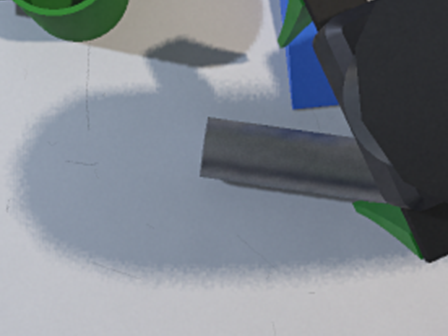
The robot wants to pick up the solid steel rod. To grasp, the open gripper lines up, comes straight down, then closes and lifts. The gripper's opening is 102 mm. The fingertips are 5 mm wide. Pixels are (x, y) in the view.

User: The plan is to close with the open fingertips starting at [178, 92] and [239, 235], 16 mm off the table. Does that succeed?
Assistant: No
